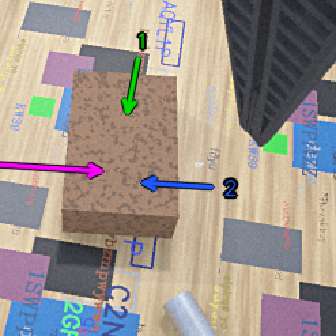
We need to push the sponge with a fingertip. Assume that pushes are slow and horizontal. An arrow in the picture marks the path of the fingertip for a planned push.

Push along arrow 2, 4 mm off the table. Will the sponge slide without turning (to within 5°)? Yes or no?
No

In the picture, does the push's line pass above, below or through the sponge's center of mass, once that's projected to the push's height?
Below it

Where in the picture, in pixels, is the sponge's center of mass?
[121, 151]

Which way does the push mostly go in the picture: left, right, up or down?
left

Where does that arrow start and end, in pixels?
From [211, 187] to [143, 182]
